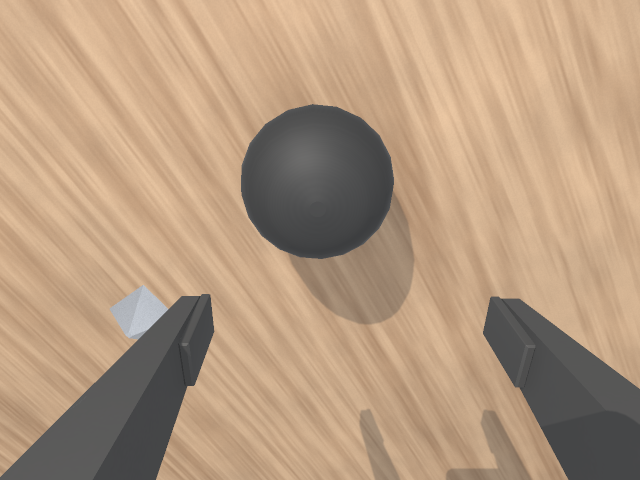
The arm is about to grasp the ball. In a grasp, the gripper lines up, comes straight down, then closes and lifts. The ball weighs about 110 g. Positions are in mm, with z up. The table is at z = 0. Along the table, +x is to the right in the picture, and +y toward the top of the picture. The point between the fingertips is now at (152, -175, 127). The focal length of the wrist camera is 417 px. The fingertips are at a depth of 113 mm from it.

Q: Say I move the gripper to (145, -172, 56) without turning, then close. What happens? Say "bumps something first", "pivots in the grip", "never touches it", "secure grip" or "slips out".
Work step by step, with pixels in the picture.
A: Open fingertips: (233, 212) and (408, 214)
Their height above the table: 56 mm
Way in: clear.
The fingers overlap it by 13 mm from their tips.
They meet a corner or a slope.
That's too steep for friction to hold.
Answer: slips out

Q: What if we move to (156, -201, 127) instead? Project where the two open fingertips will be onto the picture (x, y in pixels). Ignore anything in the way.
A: (236, 387) and (485, 388)

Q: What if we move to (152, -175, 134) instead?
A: (206, 328) and (496, 330)

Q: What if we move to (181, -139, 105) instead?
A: (321, 161) and (580, 164)
